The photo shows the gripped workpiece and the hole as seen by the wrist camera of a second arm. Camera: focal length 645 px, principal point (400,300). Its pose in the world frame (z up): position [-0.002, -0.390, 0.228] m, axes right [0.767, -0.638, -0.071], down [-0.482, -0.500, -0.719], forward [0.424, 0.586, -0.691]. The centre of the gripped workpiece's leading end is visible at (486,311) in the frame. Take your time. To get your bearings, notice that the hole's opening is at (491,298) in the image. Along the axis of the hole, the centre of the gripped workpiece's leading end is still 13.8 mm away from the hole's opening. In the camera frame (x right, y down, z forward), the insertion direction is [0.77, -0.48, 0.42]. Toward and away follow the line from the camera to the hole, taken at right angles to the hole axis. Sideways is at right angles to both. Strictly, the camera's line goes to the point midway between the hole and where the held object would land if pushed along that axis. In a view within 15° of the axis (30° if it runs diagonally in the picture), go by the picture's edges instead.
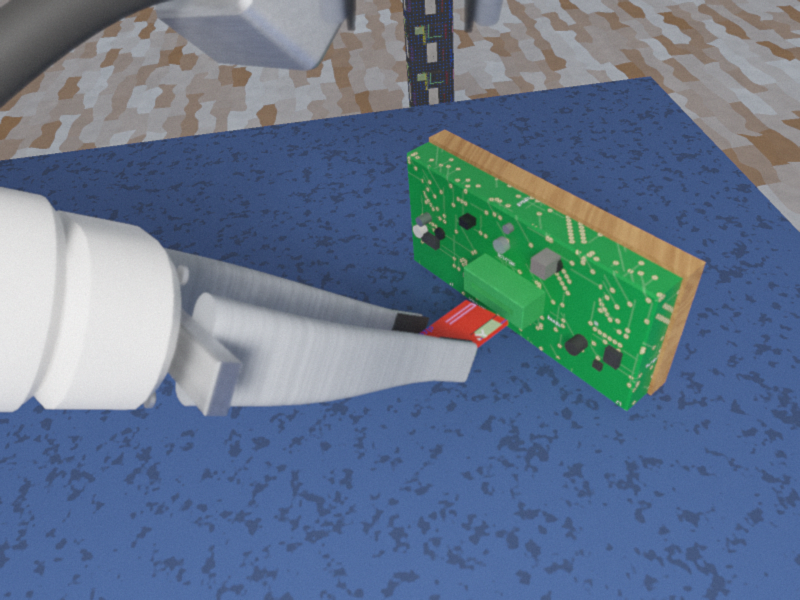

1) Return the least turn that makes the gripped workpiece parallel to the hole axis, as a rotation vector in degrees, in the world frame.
[0, 3, 0]
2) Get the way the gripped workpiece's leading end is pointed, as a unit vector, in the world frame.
[1.00, 0.00, 0.04]
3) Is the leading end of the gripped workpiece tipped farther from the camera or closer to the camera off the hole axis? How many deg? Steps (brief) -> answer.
Leading end at (486,311)
10 mm back along its center line: (469,324)
If it were straight, that would be at (469,323)
The difference has a component of 0.4 px farther from the camera
At about 1.21 px/mm, that's 0.4 / 1.21 = 0.3 mm
Its tail end leans asin(0.3 / 10) = 2° that way, so its leading end points closer to the camera
Final answer: closer, 2°
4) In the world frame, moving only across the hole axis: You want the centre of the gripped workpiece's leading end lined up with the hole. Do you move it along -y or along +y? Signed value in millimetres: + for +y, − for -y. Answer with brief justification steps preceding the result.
Move down in the image ≈ -3.4 mm, along [0.00, -0.82, -0.57]
Move farther from the camera ≈ 13.2 mm, along [0.00, 0.57, -0.82]
y: -3.4 × -0.82 + 13.2 × 0.57 = 10.3 mm
Final answer: 10.3
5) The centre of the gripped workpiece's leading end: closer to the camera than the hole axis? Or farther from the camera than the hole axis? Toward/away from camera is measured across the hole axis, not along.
closer
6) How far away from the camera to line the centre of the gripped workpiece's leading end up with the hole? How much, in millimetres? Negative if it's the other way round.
13.2
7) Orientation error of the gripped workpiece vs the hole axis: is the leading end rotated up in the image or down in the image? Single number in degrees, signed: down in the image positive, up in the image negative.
-2
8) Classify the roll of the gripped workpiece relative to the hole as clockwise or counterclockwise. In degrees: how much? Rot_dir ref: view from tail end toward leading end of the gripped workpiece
counterclockwise, 13°
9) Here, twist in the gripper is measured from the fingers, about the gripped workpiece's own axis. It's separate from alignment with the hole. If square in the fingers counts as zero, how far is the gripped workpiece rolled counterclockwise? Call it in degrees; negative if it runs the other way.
0
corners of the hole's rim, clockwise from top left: (471,281), (513,310), (512,315), (471,286)
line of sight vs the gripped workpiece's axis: 61°
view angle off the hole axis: 58°
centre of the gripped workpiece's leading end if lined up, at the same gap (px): (468,313)
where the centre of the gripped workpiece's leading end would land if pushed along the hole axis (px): (510,295)
